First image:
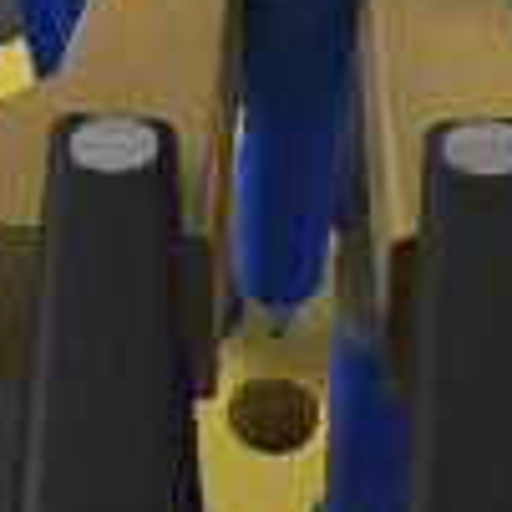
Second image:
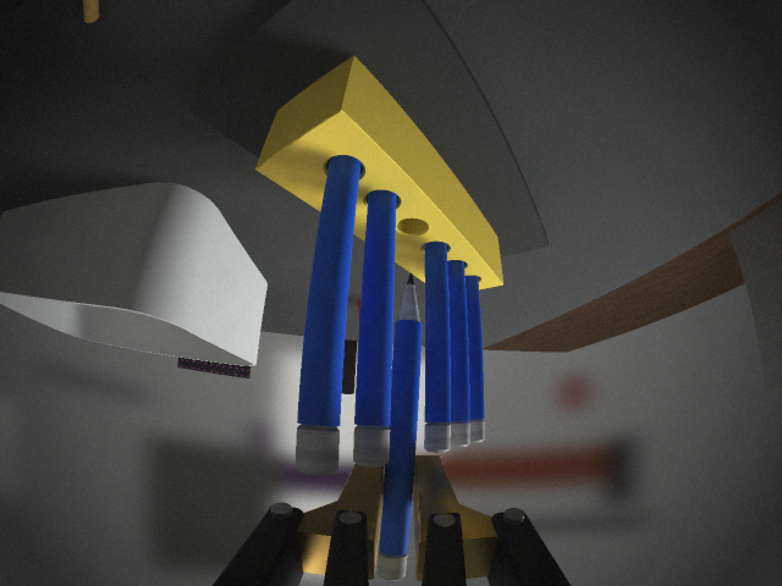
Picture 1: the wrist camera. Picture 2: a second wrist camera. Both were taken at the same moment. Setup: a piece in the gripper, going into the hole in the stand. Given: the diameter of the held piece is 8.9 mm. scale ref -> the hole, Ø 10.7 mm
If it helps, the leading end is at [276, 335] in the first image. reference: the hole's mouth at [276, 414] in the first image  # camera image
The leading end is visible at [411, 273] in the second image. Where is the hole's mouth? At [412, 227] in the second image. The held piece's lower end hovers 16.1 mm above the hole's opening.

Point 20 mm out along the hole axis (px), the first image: [273, 354]
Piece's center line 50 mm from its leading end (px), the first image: [292, 110]
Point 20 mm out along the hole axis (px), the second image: [412, 279]
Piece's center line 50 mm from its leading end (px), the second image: [402, 423]
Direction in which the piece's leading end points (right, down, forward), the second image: [0.07, -0.93, 0.36]
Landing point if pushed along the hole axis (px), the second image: [411, 233]
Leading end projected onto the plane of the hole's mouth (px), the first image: [278, 384]
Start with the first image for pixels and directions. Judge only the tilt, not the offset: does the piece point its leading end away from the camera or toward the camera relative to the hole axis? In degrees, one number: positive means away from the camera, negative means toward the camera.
0.4
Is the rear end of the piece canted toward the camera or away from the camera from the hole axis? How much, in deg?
Toward, 0.4°
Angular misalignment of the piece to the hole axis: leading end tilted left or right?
Left
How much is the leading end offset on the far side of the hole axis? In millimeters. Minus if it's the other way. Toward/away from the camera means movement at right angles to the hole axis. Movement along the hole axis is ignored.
4.1
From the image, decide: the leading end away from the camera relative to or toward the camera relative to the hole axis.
Away
